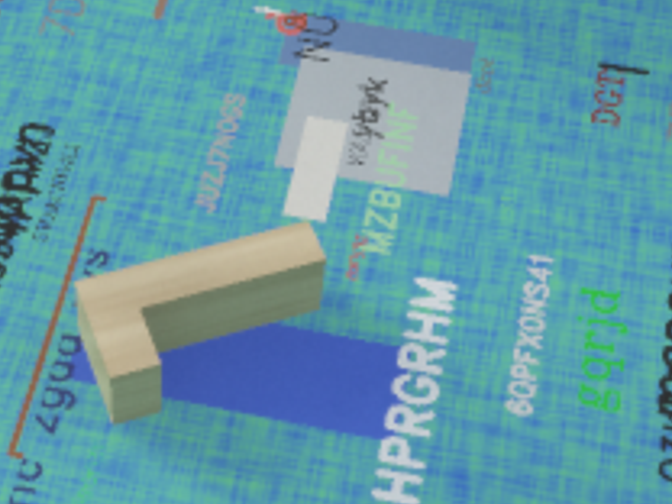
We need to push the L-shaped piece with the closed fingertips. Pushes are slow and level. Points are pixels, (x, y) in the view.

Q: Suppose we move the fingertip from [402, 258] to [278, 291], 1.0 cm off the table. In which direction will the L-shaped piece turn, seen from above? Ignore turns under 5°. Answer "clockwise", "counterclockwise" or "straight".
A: straight
